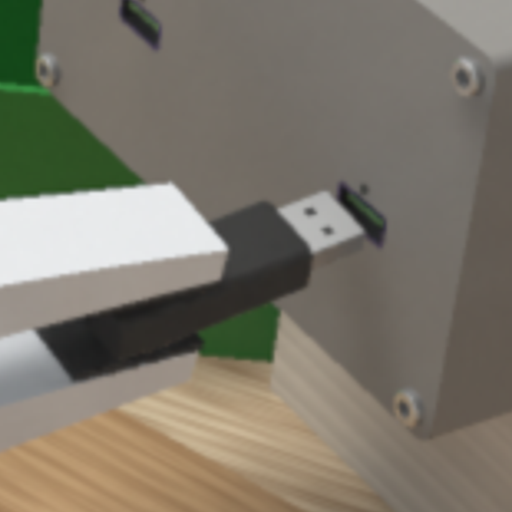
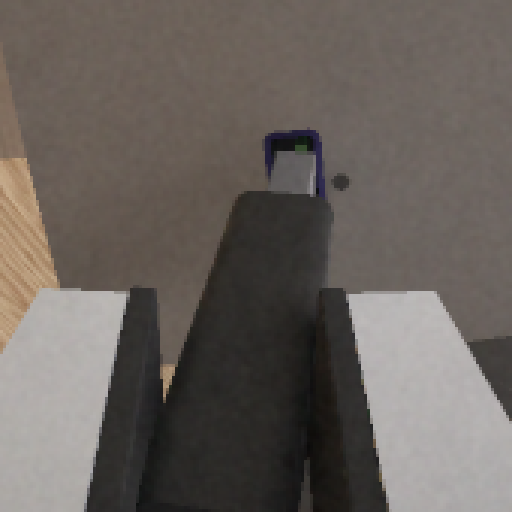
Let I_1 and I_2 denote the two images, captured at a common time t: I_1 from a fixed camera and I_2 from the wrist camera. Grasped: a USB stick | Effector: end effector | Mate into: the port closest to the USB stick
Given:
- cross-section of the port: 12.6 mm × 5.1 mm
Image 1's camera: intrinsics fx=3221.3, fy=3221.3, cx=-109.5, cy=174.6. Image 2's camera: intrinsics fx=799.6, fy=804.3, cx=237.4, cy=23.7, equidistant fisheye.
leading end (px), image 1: [344, 219]
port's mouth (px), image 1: [360, 214]
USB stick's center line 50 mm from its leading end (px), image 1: [98, 318]
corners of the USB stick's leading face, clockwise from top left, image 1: [326, 189], [366, 231], [363, 250], [323, 207]
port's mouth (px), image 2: [296, 185]
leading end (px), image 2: [294, 197]
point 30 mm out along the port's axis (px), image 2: [298, 350]
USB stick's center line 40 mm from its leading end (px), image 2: [234, 462]
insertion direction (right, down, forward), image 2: [0.06, -0.29, 0.95]
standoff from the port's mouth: 3.2 mm
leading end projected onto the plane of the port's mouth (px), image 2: [294, 184]
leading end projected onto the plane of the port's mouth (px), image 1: [360, 215]
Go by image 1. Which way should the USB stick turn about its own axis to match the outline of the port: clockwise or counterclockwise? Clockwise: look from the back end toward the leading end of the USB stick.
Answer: counterclockwise
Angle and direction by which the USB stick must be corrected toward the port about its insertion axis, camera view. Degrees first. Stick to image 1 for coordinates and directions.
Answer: 7.2° counterclockwise
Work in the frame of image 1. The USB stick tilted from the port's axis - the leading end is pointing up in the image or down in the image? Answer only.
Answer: up
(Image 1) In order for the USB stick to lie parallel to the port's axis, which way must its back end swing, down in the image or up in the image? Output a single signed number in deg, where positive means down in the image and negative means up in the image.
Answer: -4.8
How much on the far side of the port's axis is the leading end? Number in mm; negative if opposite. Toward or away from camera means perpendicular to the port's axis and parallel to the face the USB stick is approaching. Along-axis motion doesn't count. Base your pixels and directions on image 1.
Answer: +0.3
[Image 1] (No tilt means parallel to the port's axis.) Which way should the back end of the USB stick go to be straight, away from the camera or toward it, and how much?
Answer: Toward the camera, 4.3 degrees.
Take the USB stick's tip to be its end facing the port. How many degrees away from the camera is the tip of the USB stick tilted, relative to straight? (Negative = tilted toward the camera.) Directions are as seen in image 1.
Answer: -4.3°
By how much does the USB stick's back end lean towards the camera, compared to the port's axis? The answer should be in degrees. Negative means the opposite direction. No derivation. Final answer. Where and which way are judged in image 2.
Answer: -0.5
